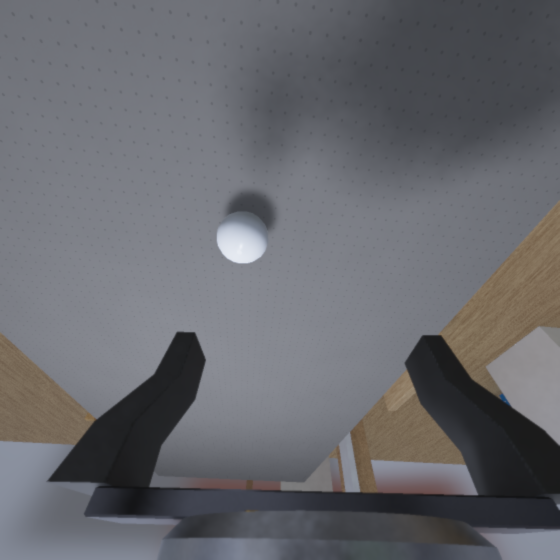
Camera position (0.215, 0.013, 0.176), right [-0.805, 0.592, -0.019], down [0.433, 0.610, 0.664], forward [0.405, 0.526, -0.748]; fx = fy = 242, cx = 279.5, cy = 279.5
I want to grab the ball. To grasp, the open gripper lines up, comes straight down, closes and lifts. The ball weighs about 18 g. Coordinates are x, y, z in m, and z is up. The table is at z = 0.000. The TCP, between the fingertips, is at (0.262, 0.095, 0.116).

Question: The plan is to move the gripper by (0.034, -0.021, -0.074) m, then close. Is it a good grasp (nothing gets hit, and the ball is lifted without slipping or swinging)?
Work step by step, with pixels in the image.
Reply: Open fingertips: (172, 255) and (309, 256)
Their height above the table: 0.042 m
Way in: clear.
Between the pads: nothing. They close 0.004 m short of it.
Answer: No

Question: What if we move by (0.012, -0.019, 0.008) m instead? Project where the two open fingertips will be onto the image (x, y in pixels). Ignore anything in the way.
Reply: (138, 353) and (373, 357)

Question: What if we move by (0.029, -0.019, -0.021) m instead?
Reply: (145, 314) and (326, 316)

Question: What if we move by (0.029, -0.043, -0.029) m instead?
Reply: (110, 274) and (301, 275)

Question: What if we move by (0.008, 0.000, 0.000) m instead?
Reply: (189, 352) and (393, 355)

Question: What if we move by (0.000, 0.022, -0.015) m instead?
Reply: (239, 341) and (414, 344)

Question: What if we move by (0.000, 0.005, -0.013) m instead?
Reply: (215, 328) and (404, 330)

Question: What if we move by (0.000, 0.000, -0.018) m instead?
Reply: (210, 316) and (398, 319)

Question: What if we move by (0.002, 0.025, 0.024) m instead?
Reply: (227, 423) and (447, 427)
